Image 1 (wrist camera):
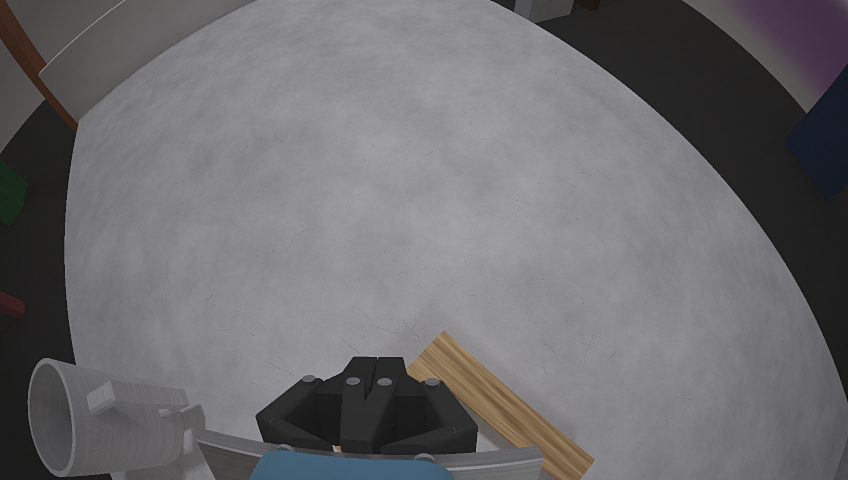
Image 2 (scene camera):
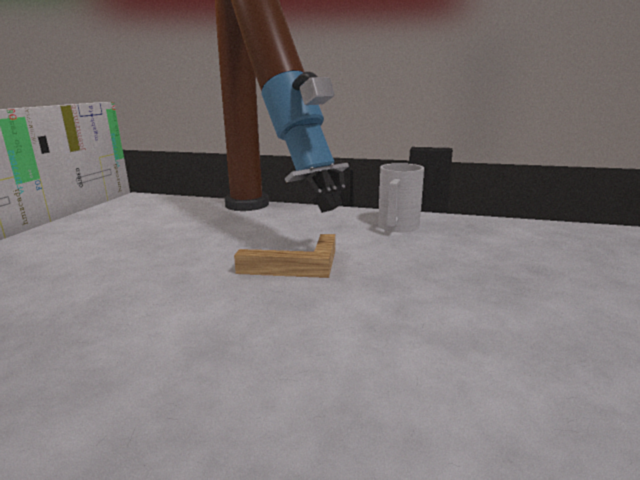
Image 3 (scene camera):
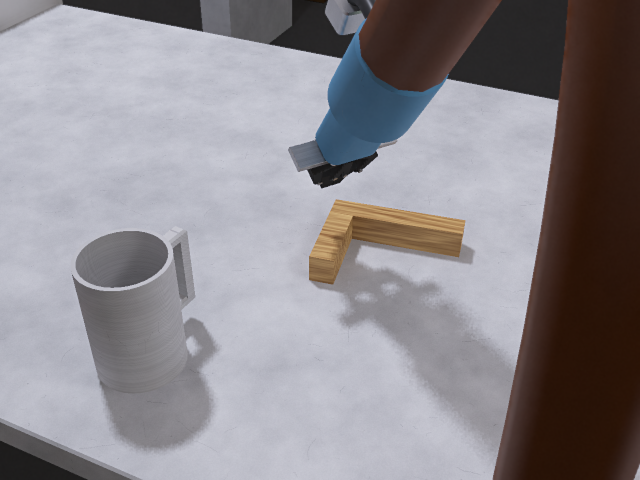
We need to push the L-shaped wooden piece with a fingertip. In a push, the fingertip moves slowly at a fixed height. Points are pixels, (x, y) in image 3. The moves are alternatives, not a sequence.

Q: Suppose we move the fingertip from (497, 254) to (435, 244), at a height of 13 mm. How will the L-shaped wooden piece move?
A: It slides along with almost no turn.

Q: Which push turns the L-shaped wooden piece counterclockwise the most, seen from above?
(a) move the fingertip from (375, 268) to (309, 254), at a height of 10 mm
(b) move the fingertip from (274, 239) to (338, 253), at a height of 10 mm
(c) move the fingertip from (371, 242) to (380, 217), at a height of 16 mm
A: (b)

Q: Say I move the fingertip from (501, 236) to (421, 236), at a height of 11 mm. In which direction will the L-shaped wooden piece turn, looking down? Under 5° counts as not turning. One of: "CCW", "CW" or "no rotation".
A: no rotation

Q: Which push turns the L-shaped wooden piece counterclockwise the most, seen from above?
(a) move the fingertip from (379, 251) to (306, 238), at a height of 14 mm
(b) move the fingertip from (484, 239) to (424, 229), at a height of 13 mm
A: (b)
